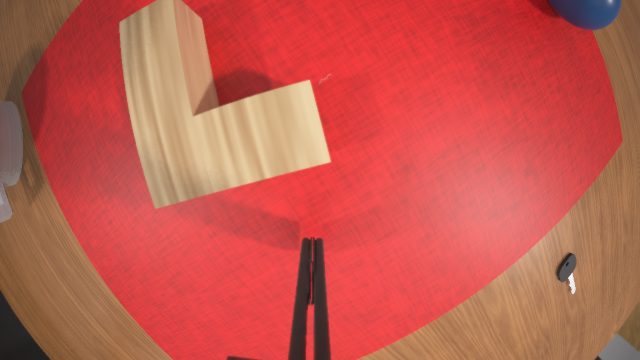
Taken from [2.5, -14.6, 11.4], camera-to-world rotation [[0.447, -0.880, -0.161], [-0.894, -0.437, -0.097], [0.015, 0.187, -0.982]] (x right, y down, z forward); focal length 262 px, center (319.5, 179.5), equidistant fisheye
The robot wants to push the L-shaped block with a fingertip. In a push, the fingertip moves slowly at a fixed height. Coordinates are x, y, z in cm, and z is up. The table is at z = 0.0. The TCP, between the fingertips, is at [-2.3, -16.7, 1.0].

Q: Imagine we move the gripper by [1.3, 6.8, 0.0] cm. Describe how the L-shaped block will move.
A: It slides, and turns clockwise by about 20° (seen from above).
